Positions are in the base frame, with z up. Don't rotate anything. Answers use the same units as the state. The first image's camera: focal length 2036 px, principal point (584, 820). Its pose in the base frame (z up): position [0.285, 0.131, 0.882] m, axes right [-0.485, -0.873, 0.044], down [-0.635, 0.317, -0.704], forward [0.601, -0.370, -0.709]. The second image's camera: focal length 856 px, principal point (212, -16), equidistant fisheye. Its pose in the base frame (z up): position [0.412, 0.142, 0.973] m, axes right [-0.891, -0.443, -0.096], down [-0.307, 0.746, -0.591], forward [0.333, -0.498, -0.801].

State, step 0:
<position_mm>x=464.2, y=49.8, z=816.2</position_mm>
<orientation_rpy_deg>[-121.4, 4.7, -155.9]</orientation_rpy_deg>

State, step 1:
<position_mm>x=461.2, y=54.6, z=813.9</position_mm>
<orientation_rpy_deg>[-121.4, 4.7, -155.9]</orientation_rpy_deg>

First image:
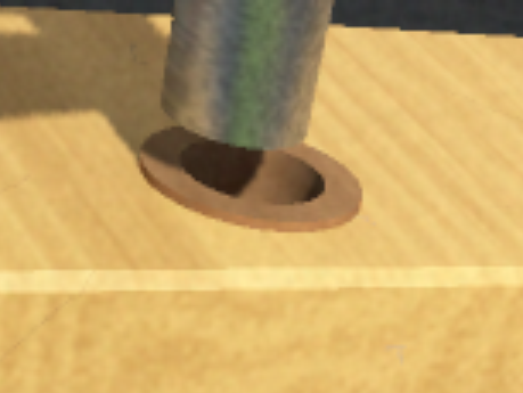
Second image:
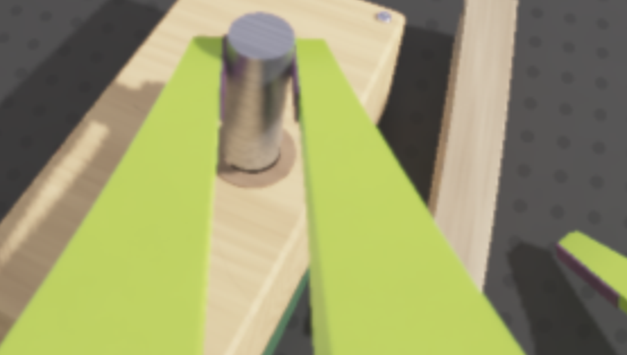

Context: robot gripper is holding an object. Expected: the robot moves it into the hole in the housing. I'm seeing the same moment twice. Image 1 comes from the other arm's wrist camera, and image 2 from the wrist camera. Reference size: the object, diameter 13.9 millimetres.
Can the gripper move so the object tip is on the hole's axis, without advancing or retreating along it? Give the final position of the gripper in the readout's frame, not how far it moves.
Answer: x=462.0, y=51.6, z=813.2
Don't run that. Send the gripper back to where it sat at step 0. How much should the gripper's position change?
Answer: x=3.0, y=-4.8, z=2.3
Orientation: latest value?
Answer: [-121.4, 4.7, -155.9]
